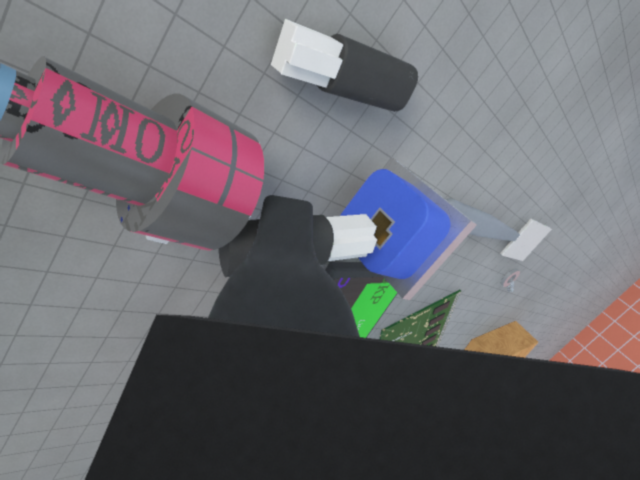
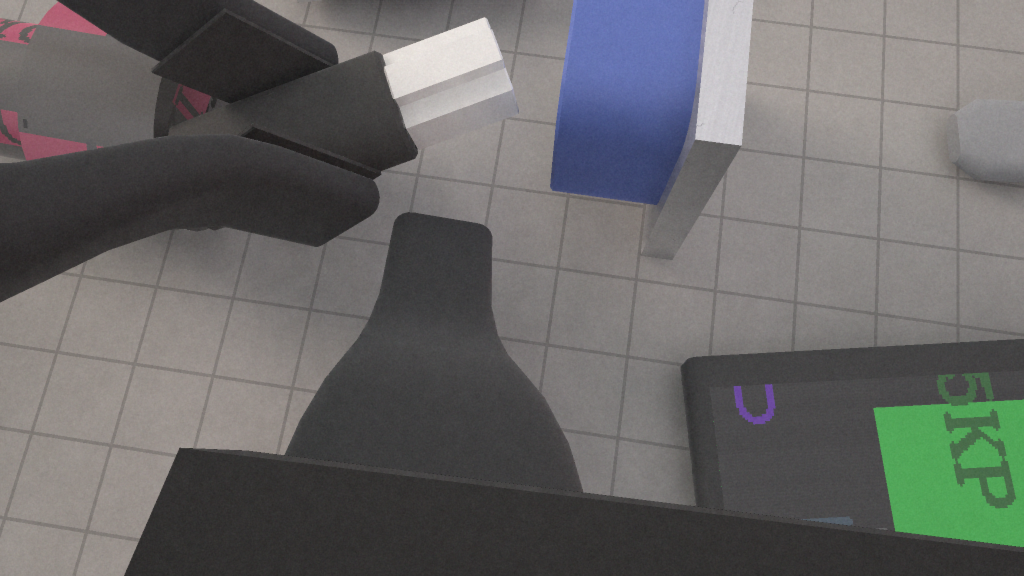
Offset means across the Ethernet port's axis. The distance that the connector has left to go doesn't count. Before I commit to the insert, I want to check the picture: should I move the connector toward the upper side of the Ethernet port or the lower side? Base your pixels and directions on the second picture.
Move it toward the lower side in the picture.
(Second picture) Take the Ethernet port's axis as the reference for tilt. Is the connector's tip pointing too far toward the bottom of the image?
No
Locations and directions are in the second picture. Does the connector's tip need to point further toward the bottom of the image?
Yes
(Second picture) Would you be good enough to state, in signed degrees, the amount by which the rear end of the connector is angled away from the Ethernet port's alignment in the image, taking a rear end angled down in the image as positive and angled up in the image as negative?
+27°
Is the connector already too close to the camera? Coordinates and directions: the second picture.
Yes
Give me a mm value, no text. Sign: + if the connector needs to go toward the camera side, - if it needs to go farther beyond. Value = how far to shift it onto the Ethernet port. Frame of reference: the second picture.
-4.4
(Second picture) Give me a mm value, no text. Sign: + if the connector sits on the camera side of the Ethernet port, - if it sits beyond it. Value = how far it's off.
4.4
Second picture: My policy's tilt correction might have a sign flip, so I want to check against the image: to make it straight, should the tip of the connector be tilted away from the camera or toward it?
The tip should be tilted toward the camera.
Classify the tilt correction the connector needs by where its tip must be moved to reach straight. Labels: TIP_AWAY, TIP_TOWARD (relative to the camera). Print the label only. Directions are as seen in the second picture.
TIP_TOWARD
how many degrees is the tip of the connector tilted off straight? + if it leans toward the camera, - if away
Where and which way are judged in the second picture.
-8°
